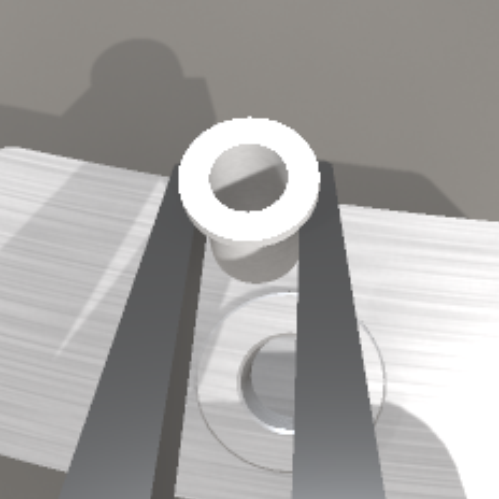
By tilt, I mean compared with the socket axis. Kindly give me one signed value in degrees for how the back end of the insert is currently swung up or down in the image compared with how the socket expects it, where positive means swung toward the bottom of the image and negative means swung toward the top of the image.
-20°
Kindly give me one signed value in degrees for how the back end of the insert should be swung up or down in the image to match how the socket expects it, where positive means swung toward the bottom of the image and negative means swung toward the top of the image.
+20°
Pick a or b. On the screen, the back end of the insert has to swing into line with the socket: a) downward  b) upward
a
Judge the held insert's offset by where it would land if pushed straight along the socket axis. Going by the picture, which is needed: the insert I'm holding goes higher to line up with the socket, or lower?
lower
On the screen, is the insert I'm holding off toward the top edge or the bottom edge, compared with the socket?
top
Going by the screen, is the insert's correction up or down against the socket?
The correction is down on the screen.
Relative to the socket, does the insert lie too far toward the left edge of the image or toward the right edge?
It lies too far toward the left edge.
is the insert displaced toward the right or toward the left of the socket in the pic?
toward the left
